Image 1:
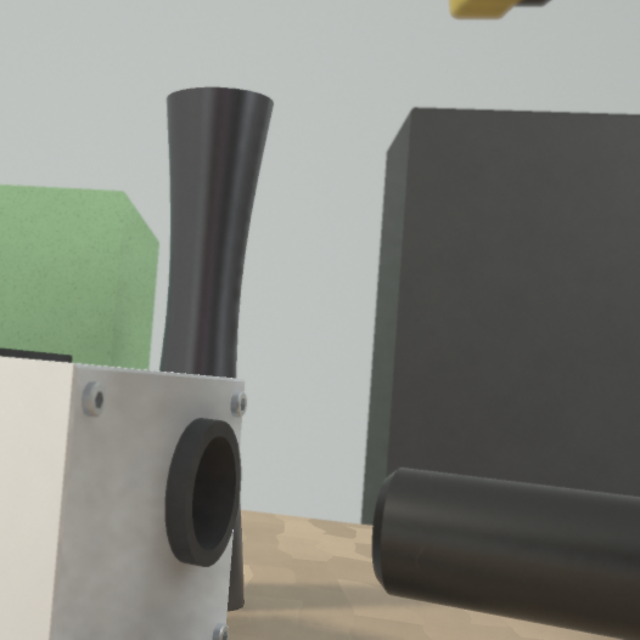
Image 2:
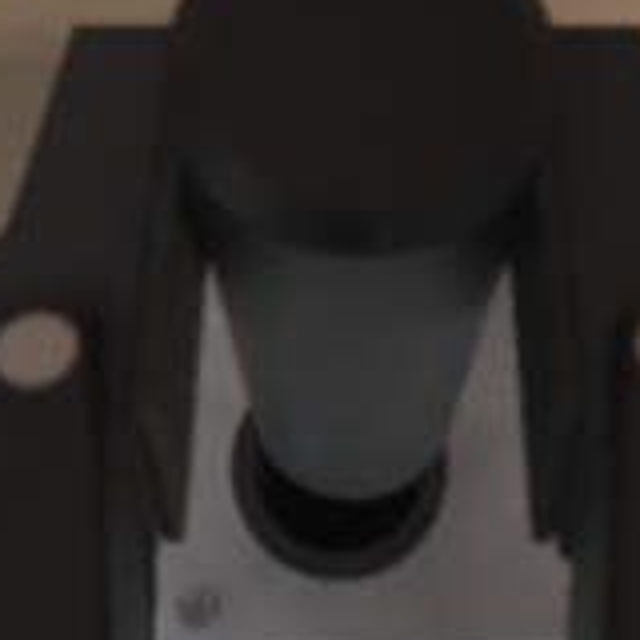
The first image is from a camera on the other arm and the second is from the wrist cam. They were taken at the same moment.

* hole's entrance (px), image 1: (215, 493)
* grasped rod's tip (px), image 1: (385, 529)
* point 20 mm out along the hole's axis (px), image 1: (314, 508)
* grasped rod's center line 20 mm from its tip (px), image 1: (506, 548)
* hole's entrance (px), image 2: (339, 464)
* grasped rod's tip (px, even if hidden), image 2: (353, 398)
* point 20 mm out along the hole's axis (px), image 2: (337, 434)
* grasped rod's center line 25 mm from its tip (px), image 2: (354, 342)
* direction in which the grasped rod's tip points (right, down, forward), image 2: [-0.01, 0.37, 0.93]
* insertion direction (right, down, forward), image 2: [0.00, 0.38, 0.92]
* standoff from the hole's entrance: 33.4 mm
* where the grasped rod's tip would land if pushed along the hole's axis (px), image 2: (353, 453)
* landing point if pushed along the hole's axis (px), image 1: (210, 500)
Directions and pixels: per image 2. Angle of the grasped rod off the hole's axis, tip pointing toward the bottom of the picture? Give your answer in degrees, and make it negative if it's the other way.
0
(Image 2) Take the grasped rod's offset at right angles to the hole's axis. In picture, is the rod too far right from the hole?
Yes
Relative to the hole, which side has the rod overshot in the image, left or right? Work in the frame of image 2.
Right
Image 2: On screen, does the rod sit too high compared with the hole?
Yes
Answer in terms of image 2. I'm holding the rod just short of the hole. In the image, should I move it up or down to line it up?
down
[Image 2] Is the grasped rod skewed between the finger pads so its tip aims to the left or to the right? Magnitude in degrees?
1° left
